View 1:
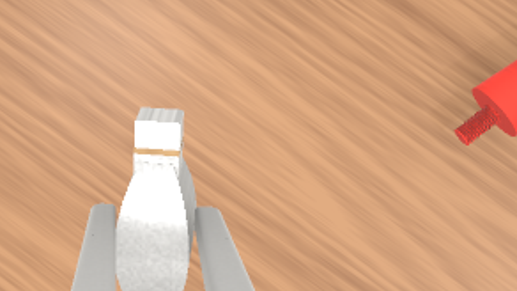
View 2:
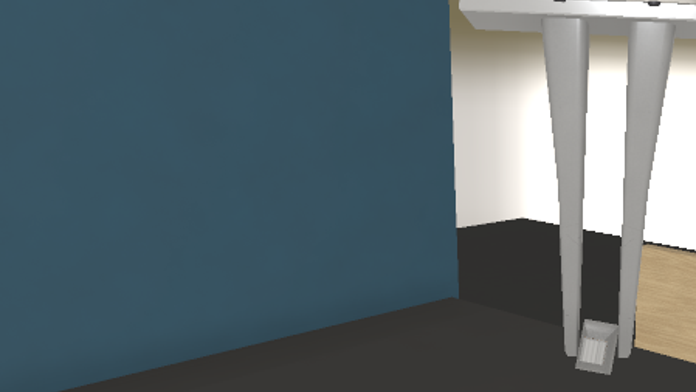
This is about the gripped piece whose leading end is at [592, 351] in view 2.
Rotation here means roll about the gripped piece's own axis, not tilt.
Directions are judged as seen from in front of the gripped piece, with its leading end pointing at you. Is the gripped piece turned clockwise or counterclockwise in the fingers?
clockwise

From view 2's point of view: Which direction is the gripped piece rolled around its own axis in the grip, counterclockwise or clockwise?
clockwise

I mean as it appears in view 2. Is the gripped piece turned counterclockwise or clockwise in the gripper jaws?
clockwise
